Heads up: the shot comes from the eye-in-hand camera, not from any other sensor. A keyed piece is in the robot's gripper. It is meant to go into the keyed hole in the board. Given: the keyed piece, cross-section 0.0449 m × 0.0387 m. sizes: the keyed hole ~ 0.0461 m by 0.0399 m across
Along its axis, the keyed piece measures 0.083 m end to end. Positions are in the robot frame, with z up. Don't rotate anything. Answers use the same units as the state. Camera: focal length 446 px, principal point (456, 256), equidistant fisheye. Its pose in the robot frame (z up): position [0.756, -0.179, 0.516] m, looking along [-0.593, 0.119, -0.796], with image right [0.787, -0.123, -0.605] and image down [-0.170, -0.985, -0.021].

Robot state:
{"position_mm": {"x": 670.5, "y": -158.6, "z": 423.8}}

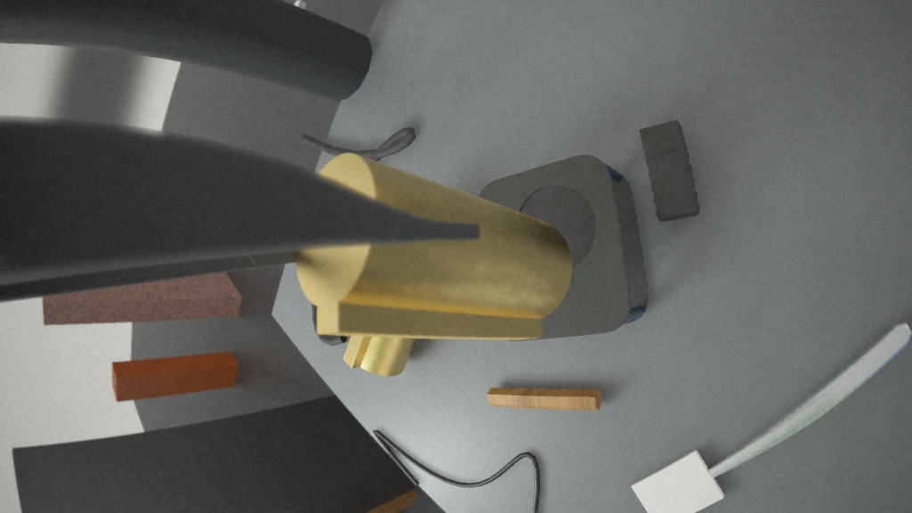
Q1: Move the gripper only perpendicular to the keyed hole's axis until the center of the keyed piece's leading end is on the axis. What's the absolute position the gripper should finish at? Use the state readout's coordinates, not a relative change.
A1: {"x": 669.4, "y": -139.7, "z": 423.8}
